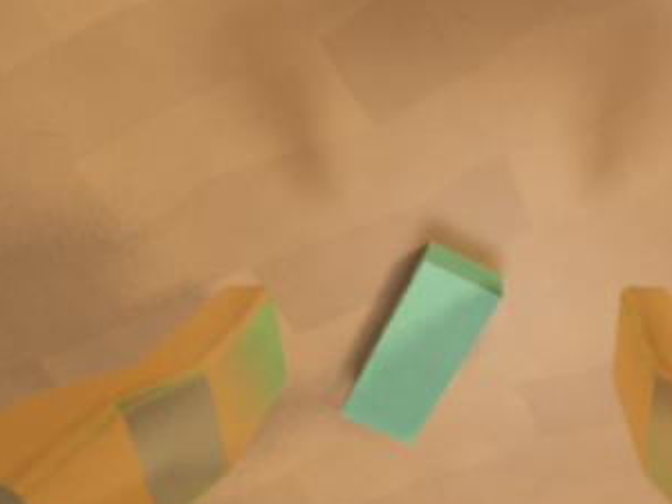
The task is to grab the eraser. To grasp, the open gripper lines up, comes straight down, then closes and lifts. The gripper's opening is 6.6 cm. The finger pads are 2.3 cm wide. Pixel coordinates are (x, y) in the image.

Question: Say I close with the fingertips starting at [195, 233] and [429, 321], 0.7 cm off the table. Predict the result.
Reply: A finger hits the eraser on the way in.
